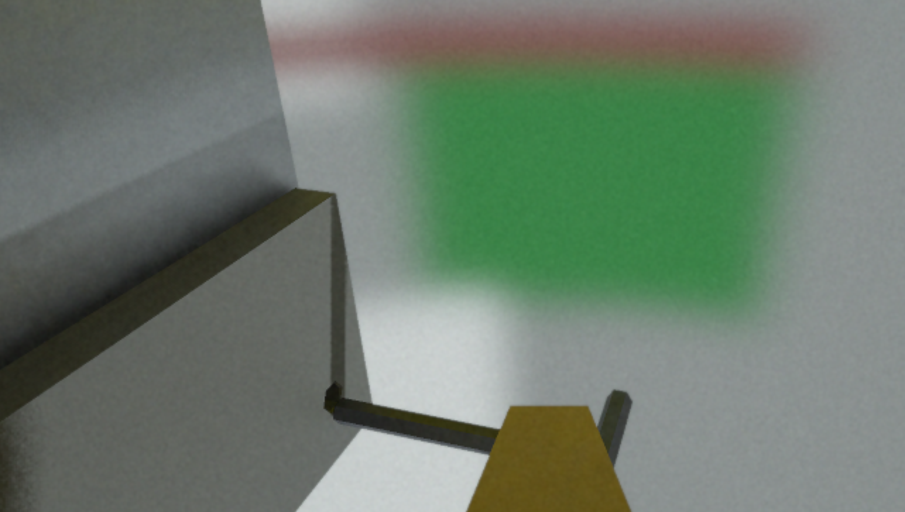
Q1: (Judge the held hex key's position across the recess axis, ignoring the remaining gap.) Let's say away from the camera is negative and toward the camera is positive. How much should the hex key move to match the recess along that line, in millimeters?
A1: +1.9 mm
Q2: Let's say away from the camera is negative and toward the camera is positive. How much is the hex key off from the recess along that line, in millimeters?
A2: -1.9 mm
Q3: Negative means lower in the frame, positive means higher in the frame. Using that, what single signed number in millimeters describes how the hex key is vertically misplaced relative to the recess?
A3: -1.3 mm
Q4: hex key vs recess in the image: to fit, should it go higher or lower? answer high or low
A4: high
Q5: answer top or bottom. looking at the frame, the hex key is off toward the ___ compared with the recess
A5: bottom
